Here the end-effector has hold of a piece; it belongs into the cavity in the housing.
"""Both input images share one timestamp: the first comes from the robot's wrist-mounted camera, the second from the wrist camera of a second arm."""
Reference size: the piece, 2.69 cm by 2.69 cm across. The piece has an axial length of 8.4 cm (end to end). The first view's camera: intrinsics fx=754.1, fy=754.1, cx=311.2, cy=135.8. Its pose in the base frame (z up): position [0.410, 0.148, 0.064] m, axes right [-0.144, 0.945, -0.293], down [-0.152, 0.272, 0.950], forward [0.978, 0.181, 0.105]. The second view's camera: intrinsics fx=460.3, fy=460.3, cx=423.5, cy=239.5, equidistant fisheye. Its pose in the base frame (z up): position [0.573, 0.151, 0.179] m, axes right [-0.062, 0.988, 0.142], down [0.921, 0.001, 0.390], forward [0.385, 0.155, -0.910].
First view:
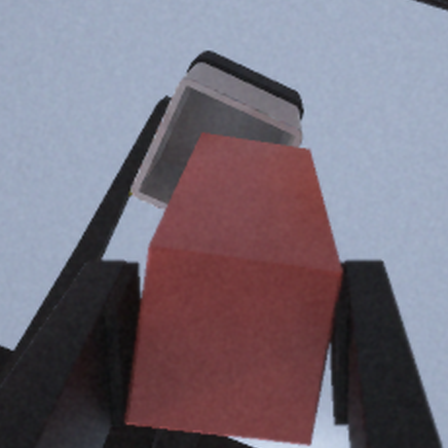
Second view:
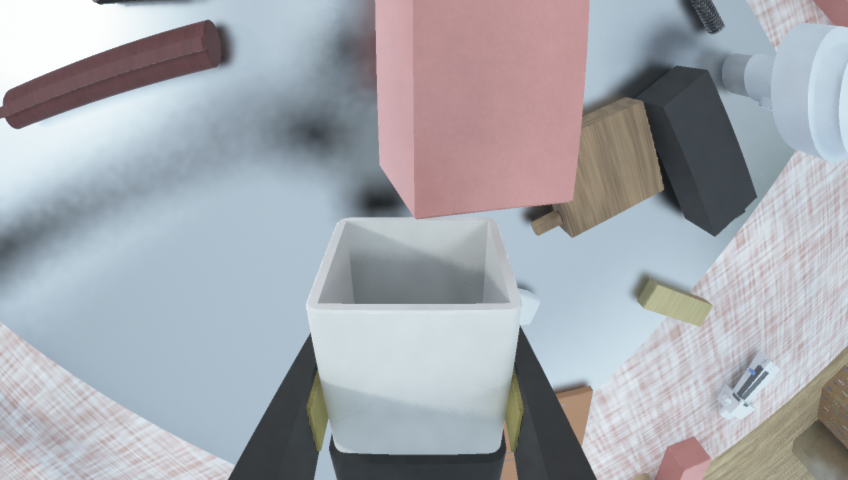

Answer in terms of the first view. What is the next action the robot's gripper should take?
Turn the piece 16° clockwise, as seen from its tail end. Shift the piece 8.8 mm left and 3.9 mm up in the image. Then slide it straight in.
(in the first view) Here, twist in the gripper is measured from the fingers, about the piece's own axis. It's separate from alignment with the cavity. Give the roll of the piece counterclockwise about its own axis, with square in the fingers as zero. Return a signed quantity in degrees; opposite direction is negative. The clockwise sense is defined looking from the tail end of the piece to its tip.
-9
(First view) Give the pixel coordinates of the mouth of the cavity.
[216, 163]
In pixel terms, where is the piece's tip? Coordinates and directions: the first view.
[248, 192]
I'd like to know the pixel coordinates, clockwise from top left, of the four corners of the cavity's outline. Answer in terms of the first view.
[186, 85], [296, 136], [245, 238], [138, 191]
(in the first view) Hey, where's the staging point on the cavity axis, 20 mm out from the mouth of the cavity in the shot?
[210, 183]
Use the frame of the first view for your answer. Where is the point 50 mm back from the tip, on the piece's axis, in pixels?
[241, 263]
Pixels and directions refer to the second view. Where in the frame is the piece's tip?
[468, 182]
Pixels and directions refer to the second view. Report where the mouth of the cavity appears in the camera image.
[415, 255]
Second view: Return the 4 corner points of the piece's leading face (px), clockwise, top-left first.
[382, 167], [502, 158], [568, 202], [417, 219]
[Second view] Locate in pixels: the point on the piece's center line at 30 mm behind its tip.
[472, 11]
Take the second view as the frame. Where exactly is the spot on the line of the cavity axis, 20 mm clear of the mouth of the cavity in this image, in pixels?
[413, 155]
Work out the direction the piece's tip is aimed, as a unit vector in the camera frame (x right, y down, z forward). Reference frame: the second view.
[0.00, 0.89, 0.45]
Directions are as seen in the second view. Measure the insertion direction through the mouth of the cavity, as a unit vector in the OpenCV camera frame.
[0.01, 0.89, 0.46]
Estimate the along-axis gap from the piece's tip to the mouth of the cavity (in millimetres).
14.7 mm
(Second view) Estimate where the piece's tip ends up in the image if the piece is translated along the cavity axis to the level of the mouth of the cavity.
[465, 254]
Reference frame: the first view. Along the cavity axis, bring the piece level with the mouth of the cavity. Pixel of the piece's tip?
[250, 177]
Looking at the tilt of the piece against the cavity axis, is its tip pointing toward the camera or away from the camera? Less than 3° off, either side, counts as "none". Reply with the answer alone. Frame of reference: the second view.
none
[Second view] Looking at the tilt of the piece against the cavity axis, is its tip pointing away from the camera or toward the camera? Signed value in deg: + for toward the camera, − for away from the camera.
+1
